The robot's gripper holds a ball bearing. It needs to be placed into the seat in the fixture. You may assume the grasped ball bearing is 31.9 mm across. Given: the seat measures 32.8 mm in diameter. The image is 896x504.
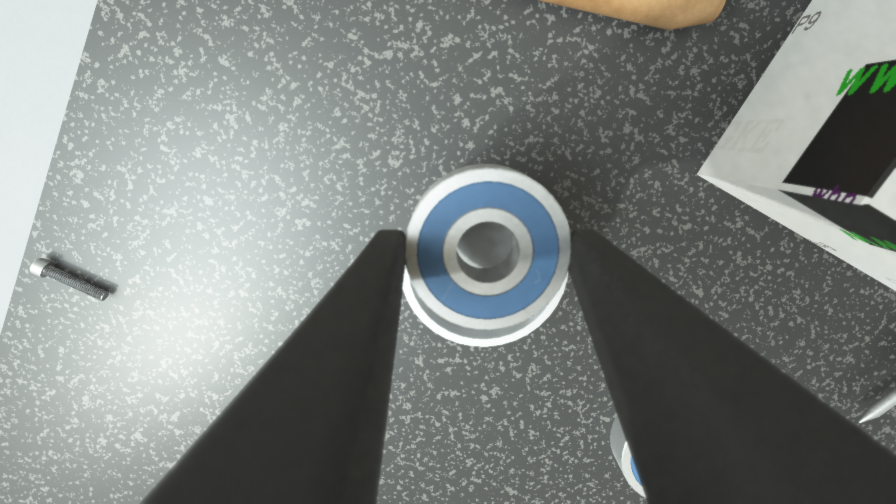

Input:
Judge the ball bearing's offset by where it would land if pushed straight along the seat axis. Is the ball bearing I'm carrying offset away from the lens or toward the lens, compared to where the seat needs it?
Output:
It's offset toward the lens.
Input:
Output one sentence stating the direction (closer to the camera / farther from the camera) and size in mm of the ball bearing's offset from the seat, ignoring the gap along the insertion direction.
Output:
The ball bearing is 6.1 mm closer to the camera.
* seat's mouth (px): [484, 268]
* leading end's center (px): [483, 240]
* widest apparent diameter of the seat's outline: 153 px
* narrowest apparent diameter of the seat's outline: 145 px
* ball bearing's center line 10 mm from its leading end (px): [487, 252]
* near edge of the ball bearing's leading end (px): [462, 167]
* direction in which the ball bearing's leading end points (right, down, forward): [0.00, -0.25, 0.97]
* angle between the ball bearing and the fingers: 14°
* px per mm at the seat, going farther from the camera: 4.5
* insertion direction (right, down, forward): [0.00, -0.25, 0.97]
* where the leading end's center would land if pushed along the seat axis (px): [483, 240]
